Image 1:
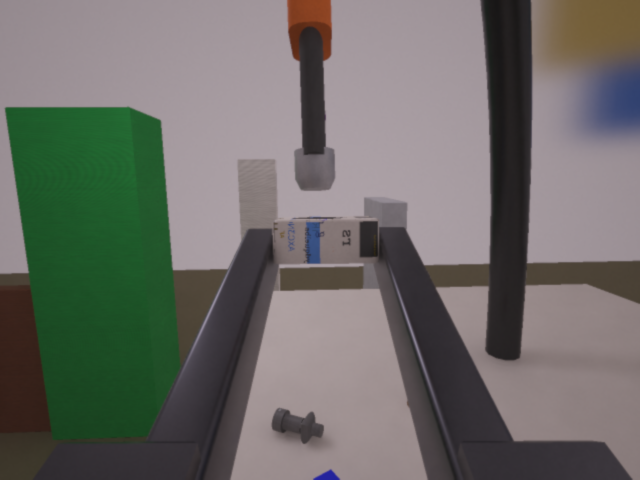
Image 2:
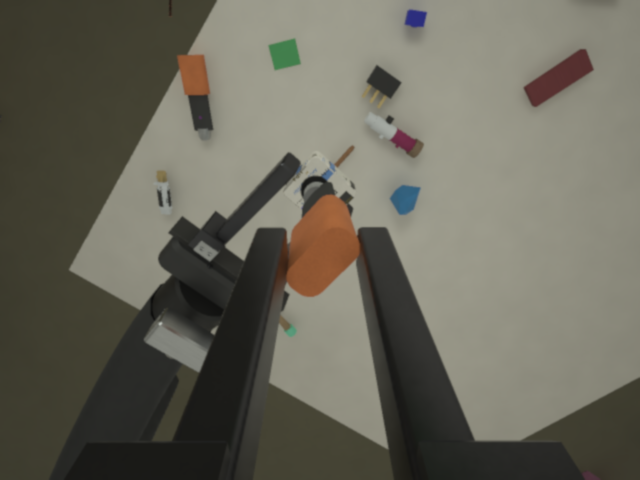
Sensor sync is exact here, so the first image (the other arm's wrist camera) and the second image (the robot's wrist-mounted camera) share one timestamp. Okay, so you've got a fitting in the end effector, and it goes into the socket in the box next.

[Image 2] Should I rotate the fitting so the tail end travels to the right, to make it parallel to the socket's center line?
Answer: No
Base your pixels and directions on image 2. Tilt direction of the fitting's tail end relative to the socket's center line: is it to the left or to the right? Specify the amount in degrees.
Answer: 1.8° right
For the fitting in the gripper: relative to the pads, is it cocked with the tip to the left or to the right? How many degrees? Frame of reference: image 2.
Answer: 2.0° left
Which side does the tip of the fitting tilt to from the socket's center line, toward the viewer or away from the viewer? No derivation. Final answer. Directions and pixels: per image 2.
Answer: Away
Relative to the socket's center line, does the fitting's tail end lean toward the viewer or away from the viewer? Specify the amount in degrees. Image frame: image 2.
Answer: 3.9° toward
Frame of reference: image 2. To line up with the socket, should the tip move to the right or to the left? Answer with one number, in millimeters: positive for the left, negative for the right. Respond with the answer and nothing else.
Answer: 0.8
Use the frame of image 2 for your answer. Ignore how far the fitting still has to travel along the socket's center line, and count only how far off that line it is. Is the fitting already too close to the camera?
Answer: Yes
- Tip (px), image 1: [315, 189]
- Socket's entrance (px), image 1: [317, 218]
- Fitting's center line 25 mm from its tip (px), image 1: [313, 127]
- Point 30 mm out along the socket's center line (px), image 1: [316, 142]
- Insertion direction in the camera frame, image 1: [0.01, 1.00, 0.10]
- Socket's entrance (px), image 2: [315, 190]
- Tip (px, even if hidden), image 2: [316, 193]
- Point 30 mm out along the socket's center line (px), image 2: [314, 206]
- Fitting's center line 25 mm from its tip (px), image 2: [317, 204]
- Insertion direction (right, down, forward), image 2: [0.00, -0.44, 0.90]
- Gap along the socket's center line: 11.6 mm
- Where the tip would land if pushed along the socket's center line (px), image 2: [316, 187]
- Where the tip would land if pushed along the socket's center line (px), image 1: [315, 217]
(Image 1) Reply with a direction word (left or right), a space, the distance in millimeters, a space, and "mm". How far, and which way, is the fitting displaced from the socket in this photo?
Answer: left 0.6 mm
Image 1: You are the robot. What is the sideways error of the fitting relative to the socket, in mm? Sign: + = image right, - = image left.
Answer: -0.6 mm
